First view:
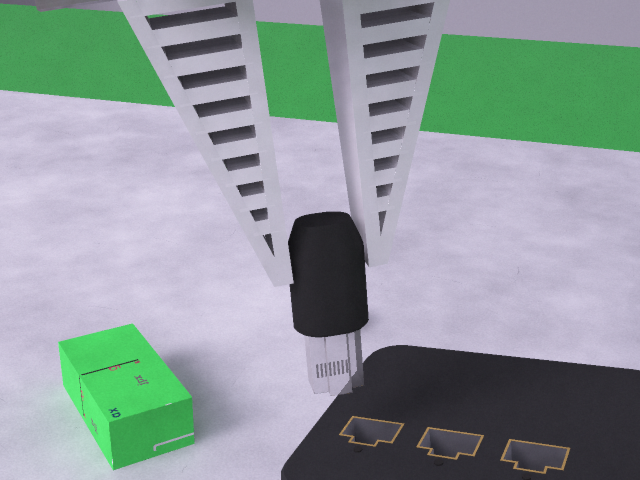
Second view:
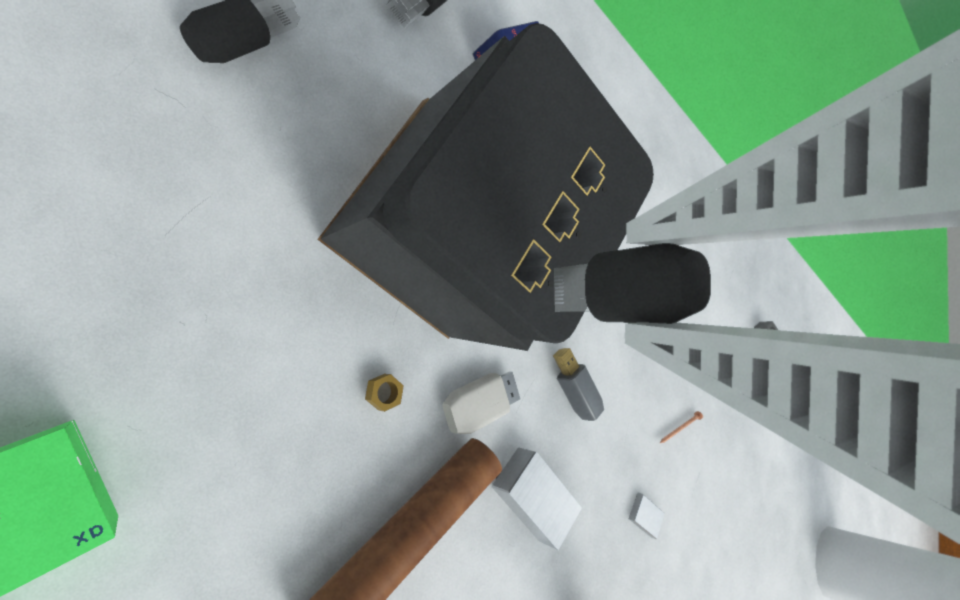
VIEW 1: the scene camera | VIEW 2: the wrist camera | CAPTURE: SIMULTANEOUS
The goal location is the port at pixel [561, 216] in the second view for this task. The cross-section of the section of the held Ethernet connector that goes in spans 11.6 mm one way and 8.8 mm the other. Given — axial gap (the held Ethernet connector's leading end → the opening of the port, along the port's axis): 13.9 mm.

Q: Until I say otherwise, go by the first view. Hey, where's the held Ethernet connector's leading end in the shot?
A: (336, 383)
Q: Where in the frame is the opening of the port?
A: (450, 441)
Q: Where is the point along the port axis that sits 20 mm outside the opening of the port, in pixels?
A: (444, 363)
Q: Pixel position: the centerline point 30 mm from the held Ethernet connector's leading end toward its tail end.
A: (326, 261)
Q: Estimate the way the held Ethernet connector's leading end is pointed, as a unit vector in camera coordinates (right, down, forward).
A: [0.08, 0.94, 0.33]
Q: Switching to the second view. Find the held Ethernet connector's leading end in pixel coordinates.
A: (563, 289)
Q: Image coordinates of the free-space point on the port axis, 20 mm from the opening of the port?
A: (610, 206)
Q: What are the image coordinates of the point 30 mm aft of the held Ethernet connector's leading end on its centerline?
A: (655, 283)
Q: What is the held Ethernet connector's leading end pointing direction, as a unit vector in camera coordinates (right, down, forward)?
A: [-0.50, 0.02, 0.87]
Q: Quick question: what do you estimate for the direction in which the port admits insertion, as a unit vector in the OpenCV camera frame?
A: [-0.52, -0.01, 0.86]
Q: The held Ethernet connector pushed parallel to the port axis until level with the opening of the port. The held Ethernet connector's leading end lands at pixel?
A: (531, 290)
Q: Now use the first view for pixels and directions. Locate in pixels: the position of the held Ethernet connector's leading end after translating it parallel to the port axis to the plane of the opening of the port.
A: (342, 435)
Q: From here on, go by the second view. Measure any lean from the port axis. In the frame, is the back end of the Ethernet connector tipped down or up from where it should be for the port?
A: up
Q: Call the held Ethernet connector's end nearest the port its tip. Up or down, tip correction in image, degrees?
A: Up 2°
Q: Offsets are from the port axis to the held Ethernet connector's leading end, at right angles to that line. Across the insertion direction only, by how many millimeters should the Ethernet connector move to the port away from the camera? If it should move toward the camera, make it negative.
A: +14.2 mm
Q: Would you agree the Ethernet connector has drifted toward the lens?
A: Yes
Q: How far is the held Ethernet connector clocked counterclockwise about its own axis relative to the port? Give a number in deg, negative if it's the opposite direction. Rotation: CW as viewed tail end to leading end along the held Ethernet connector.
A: 36
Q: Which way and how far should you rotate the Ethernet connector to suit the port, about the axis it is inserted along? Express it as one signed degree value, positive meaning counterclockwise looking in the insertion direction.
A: -36°
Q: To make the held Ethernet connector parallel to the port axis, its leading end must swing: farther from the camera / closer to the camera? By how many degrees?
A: Closer, 1 degree
